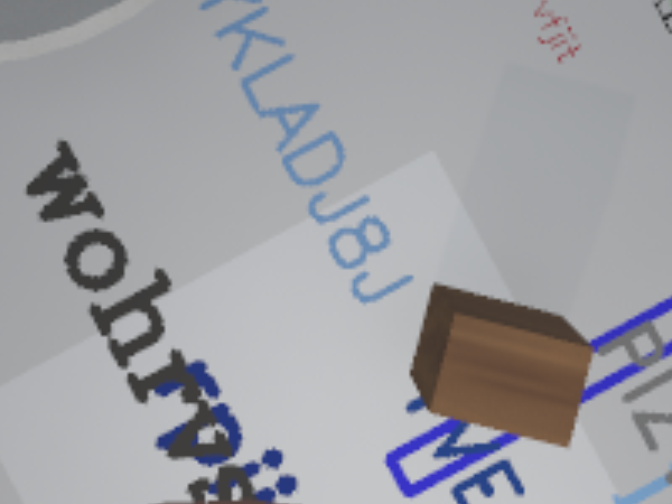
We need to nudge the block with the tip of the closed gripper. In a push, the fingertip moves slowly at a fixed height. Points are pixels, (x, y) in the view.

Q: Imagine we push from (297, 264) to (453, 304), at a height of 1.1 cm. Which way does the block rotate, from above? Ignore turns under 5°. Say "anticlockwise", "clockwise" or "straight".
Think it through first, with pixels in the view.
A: In the view, it goes mostly right.
The center of mass is at (498, 361). Projected to the push's height, it's at (495, 358).
The push's line passes above the center of mass.
Pushing right, above the center of mass, turns it clockwise.
Answer: clockwise
